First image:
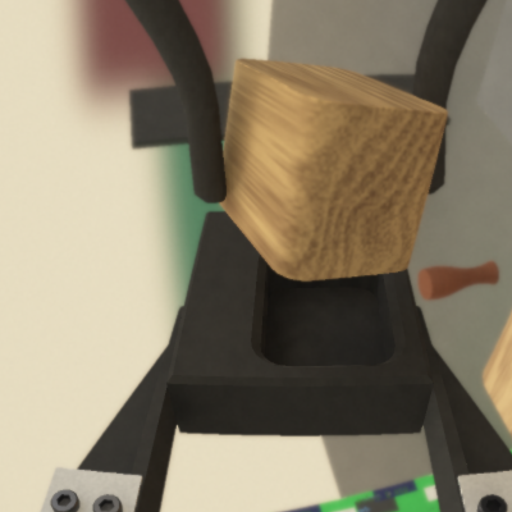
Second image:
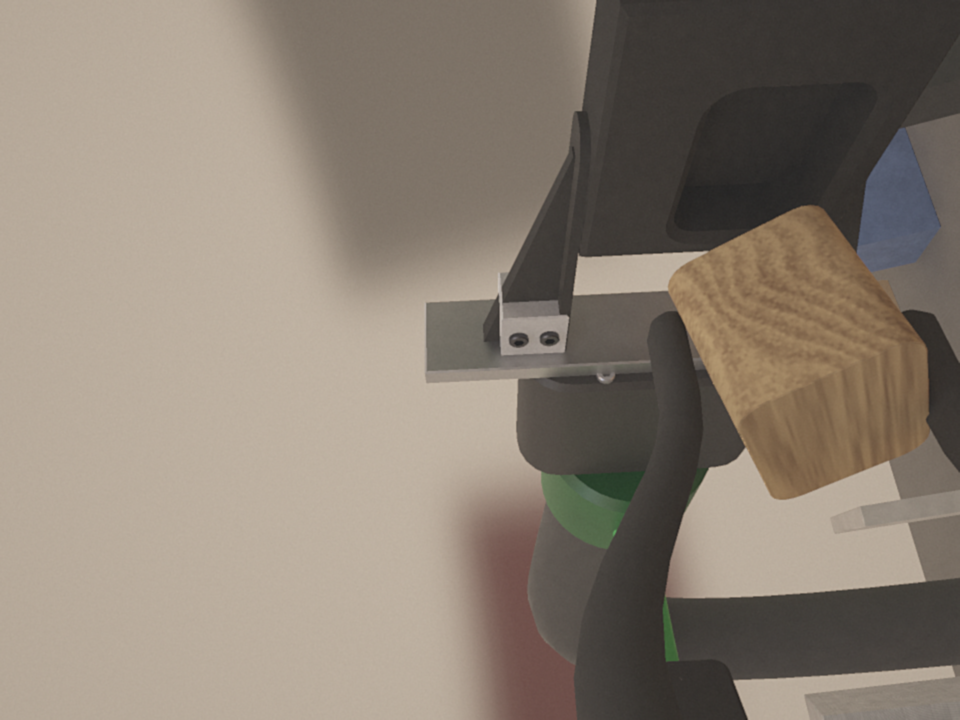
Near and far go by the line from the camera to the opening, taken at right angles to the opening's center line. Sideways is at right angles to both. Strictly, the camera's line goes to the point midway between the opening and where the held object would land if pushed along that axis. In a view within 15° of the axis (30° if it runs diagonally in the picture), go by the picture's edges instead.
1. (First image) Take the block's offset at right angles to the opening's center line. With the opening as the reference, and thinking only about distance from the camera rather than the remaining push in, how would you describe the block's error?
Closer to the camera than the target
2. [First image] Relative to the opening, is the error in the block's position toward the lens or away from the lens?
Toward the lens
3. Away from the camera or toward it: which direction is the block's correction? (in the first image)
Away from the camera.
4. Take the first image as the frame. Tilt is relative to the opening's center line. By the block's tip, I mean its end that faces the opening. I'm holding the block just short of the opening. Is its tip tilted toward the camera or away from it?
Toward the camera.
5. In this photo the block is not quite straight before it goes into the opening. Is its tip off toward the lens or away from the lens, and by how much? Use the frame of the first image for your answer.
Toward the lens, 11°
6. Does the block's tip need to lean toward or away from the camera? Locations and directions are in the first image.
It needs to lean away from the camera.
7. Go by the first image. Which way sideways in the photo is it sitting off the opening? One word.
left
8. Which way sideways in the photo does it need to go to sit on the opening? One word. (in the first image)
right
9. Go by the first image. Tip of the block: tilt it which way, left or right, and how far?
9° to the right
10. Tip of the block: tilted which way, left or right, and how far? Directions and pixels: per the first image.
9° to the left
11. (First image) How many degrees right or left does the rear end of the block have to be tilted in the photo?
9° left.
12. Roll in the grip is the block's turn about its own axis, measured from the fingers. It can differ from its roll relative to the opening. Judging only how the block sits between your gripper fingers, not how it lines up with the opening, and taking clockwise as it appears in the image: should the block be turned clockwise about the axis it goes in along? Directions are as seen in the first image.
Yes
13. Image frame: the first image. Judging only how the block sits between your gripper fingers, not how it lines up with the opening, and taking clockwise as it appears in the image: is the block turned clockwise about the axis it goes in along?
No
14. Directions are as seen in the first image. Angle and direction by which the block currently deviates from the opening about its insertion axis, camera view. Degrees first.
25° counterclockwise
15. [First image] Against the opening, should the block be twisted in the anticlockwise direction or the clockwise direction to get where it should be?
clockwise
